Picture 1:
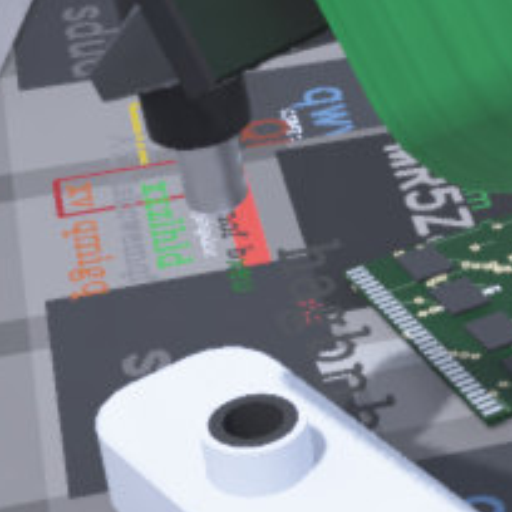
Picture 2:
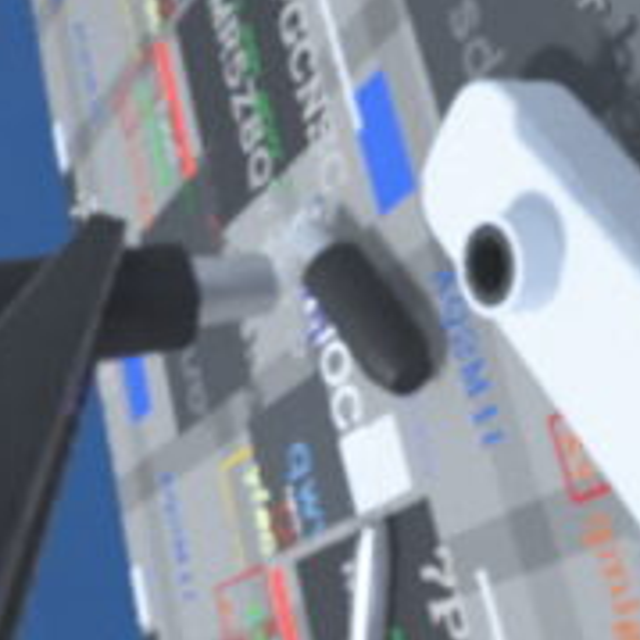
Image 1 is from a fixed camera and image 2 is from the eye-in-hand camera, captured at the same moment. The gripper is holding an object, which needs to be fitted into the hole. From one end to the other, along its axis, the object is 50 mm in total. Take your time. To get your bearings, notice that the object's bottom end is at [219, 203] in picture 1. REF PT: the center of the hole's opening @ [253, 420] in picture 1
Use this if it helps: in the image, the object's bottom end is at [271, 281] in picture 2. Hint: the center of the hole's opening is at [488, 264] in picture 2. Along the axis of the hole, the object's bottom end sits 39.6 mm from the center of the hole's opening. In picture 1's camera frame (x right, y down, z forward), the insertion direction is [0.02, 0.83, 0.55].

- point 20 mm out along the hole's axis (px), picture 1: [236, 314]
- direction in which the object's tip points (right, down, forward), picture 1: [0.08, 0.80, 0.60]
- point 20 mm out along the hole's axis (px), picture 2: [386, 272]
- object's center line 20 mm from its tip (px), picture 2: [135, 300]
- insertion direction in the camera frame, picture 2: [0.78, 0.00, 0.63]
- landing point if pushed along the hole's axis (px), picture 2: [488, 265]
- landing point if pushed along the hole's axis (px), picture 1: [252, 420]
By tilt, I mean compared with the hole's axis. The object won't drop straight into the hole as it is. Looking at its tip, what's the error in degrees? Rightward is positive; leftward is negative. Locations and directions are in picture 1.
+4°
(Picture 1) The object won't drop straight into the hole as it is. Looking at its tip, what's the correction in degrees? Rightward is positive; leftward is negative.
-4°
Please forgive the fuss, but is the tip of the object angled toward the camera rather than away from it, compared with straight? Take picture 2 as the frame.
Yes
